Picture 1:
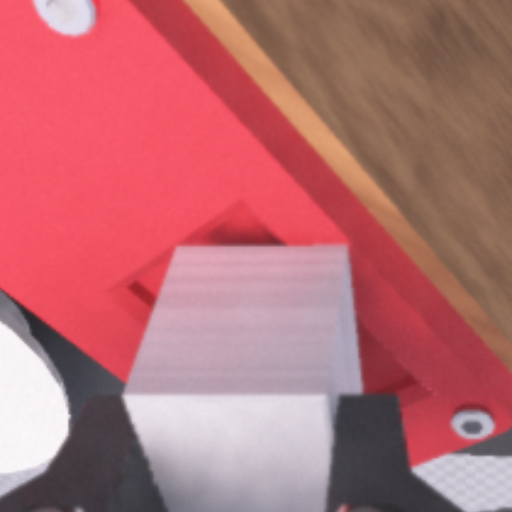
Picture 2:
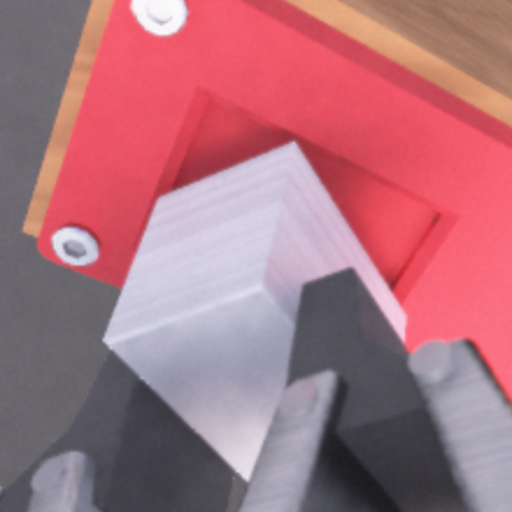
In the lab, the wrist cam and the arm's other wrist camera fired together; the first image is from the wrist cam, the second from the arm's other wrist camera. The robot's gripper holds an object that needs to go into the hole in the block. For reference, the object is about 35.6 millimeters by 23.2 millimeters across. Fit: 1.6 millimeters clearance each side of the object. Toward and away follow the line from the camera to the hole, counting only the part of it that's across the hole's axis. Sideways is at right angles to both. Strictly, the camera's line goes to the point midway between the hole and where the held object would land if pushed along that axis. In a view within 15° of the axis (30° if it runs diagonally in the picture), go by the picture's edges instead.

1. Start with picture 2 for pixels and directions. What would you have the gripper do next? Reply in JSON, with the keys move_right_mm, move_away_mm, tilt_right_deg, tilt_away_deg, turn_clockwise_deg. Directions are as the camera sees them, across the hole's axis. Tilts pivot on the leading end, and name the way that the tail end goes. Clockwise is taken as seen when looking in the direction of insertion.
{"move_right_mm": 0.2, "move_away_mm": -3.0, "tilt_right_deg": 2, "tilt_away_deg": -7, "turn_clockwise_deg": -35}
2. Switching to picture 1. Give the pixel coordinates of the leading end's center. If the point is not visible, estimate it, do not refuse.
(281, 346)
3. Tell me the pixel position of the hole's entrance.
(274, 345)
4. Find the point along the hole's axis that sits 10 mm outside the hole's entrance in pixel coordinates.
(259, 392)
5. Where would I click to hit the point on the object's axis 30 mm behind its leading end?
(251, 495)
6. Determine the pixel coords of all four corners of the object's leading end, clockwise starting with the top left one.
(182, 247), (343, 246), (363, 428), (229, 428)
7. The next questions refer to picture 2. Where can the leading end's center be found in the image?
(290, 258)
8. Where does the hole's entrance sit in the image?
(295, 233)
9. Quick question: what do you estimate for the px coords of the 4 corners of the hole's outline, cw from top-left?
(206, 103), (443, 220), (366, 337), (147, 246)
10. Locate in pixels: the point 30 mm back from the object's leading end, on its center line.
(262, 400)
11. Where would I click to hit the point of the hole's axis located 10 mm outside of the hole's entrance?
(290, 268)
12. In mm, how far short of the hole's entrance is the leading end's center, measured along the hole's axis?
3 mm
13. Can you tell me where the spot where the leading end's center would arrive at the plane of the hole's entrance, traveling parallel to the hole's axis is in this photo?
(291, 249)
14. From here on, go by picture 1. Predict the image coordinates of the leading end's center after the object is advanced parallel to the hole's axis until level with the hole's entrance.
(284, 334)
